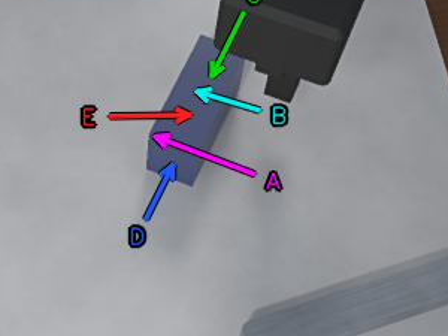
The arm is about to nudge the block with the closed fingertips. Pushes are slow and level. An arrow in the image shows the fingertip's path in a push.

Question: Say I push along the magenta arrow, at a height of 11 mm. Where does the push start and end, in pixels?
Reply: From [253, 173] to [155, 136]

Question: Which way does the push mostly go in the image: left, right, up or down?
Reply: left

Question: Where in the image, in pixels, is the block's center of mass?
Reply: [196, 109]

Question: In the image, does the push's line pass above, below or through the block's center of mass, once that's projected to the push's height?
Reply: Below it

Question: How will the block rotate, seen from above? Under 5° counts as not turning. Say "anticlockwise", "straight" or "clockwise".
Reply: clockwise
